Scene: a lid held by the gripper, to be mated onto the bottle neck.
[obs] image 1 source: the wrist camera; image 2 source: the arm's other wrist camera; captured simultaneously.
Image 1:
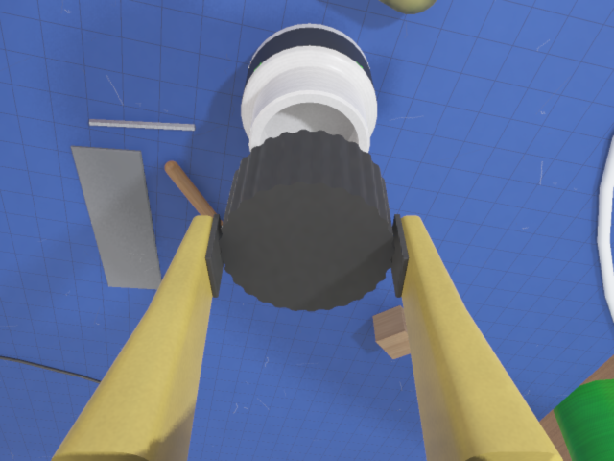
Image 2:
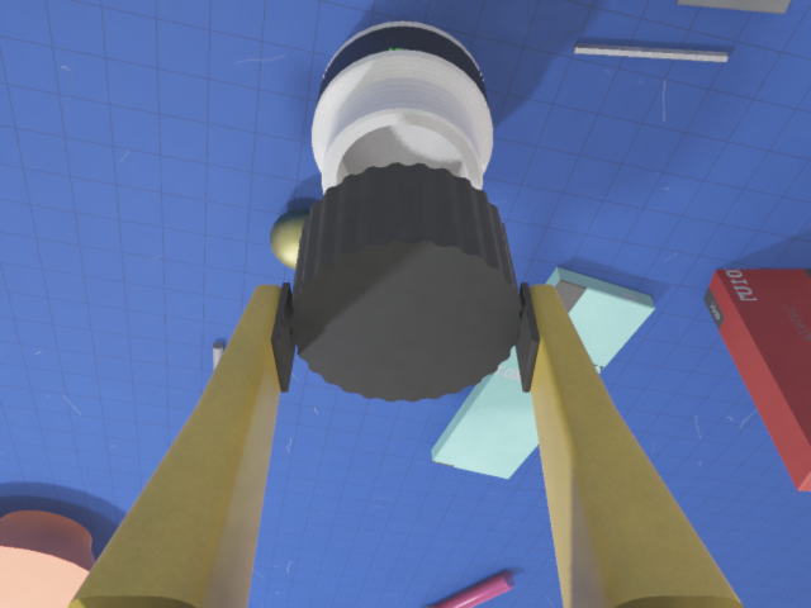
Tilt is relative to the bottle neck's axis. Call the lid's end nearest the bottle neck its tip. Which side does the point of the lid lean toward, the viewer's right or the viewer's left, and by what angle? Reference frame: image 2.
The viewer's left, 2°
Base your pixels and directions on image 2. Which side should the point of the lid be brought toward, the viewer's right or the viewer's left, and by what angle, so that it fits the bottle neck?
The viewer's right, 2°
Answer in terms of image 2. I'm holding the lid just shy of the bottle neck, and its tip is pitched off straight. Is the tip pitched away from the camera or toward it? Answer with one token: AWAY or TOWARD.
TOWARD
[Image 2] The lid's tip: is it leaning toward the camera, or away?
toward
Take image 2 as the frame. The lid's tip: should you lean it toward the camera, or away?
away
